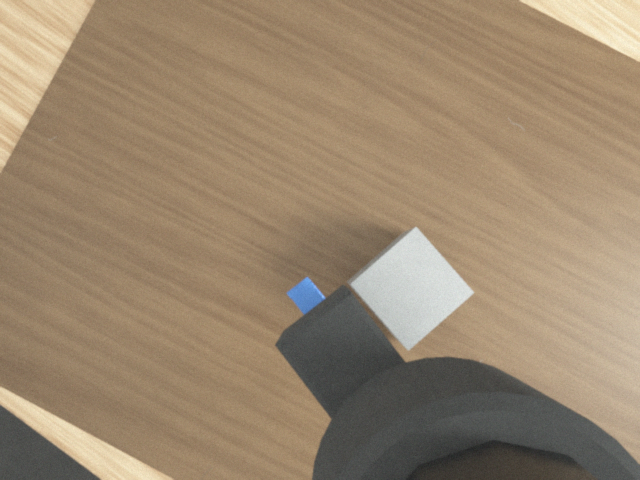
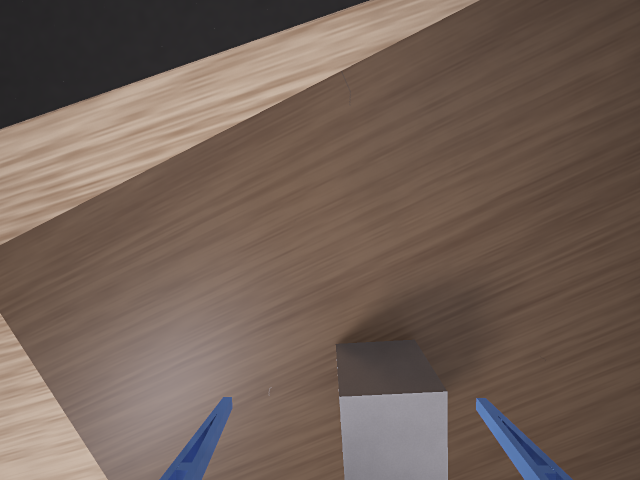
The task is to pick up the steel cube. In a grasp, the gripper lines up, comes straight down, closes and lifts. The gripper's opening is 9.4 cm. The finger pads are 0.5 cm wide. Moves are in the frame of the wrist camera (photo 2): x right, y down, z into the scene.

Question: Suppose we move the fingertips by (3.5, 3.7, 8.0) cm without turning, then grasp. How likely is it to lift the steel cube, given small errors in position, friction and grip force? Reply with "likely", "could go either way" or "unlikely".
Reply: likely

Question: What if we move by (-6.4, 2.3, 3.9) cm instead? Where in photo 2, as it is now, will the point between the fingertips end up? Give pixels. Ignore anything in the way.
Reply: (221, 405)

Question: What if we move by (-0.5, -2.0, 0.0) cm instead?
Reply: (339, 352)
